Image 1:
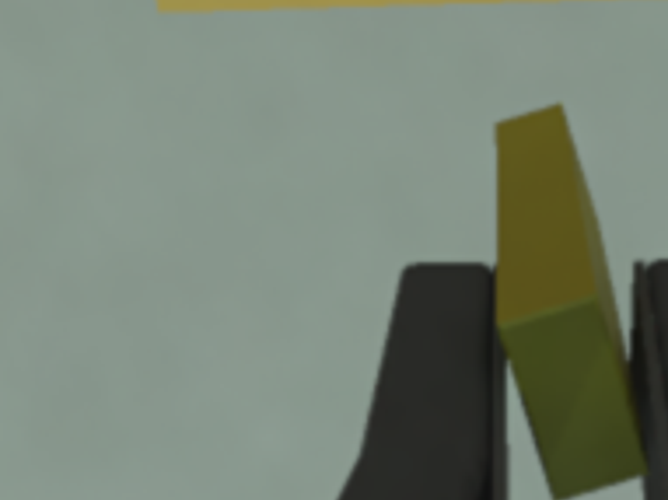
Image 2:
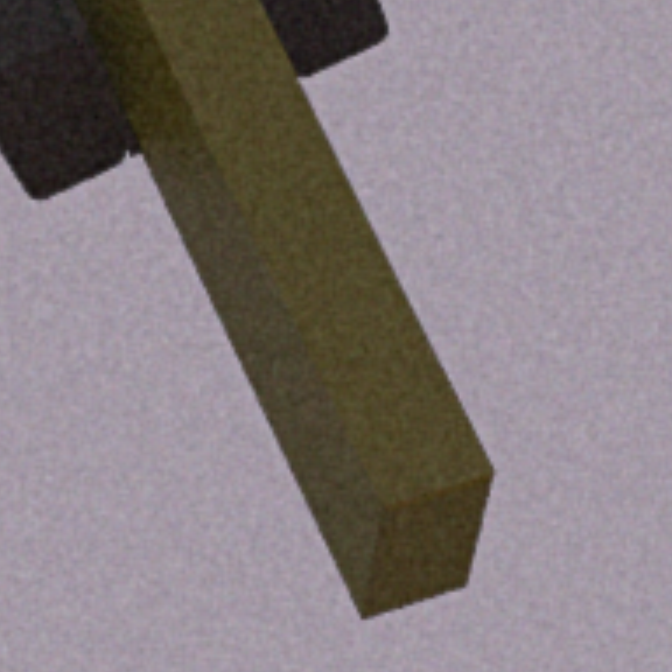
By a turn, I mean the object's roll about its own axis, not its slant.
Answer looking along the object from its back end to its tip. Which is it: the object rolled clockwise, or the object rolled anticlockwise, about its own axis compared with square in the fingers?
Anticlockwise

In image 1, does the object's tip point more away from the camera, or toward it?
Away

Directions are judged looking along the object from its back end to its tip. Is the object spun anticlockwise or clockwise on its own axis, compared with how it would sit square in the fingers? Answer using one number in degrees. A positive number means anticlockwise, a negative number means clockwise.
+17
